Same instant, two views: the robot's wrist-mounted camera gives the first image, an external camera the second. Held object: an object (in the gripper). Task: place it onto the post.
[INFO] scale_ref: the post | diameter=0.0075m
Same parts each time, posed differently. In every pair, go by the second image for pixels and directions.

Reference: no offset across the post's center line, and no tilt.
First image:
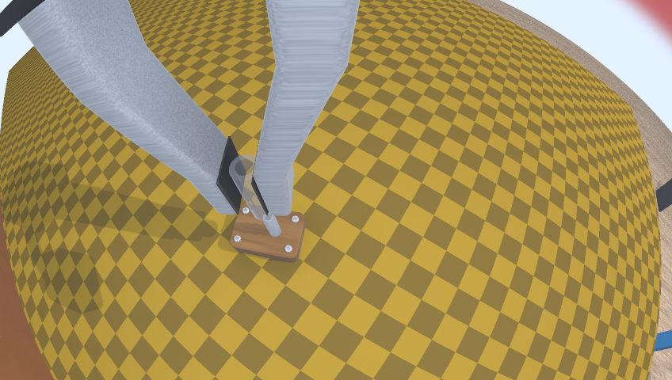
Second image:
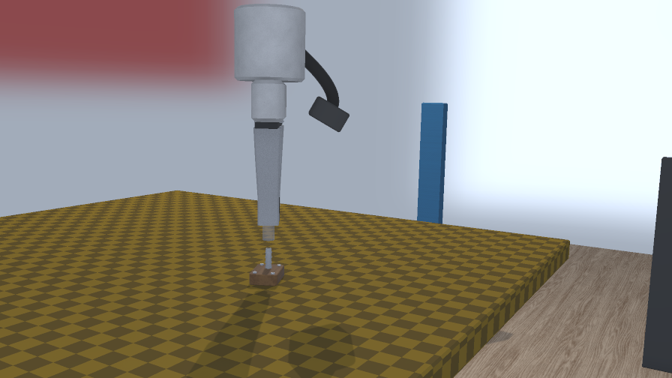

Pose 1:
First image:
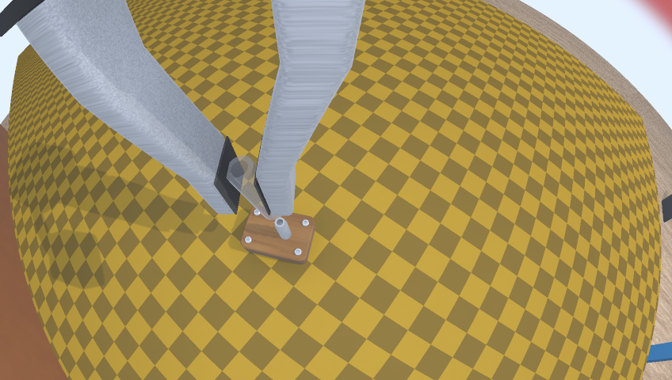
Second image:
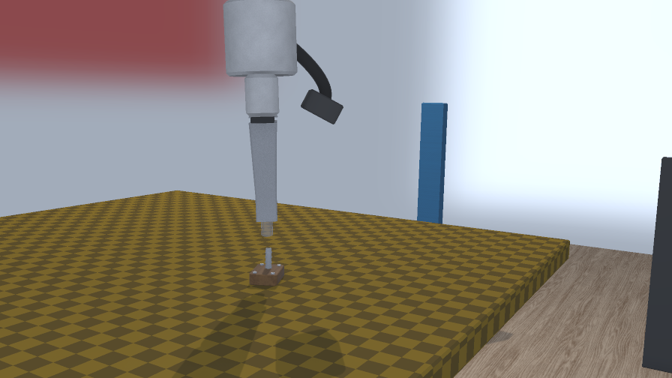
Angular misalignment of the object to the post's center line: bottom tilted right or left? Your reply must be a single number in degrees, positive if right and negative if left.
+1
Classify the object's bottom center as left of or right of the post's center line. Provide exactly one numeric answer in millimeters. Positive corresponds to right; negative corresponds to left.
-1.7
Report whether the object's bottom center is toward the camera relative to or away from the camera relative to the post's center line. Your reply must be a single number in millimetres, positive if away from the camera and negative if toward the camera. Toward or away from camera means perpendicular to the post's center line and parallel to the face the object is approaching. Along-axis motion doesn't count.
-0.6
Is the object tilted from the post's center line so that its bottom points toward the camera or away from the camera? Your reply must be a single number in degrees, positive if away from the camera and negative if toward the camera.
+10
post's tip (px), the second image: [268, 248]
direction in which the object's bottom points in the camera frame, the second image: [-0.02, 0.95, 0.31]
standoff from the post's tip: 15.4 mm

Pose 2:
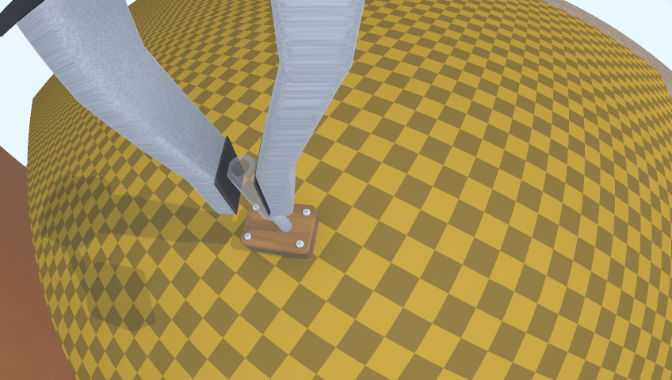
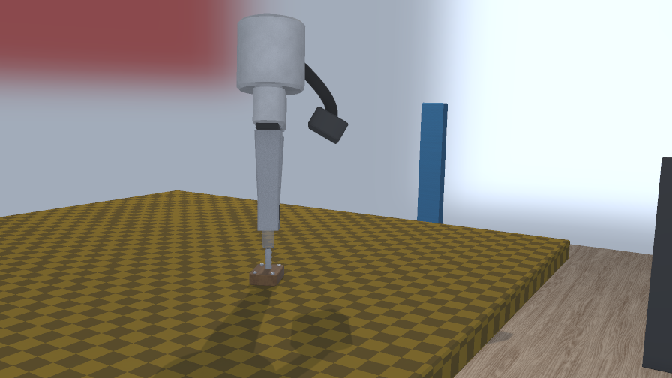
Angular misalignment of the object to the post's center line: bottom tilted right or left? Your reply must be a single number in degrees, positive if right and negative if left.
0
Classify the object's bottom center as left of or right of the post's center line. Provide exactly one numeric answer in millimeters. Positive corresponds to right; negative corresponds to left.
0.0
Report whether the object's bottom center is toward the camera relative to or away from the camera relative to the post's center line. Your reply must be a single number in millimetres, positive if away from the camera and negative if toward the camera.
0.0
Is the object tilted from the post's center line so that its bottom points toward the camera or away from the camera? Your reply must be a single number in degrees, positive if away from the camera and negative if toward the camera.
0
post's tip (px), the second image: [268, 248]
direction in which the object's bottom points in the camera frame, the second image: [-0.02, 0.99, 0.14]
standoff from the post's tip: 1.6 mm
